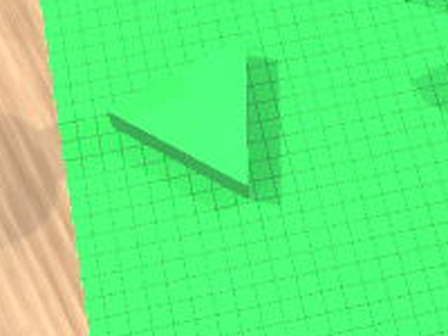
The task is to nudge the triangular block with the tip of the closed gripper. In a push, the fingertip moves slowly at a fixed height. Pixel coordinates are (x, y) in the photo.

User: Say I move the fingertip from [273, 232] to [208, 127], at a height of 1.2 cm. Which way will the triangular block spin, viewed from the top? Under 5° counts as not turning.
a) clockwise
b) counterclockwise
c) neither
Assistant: c
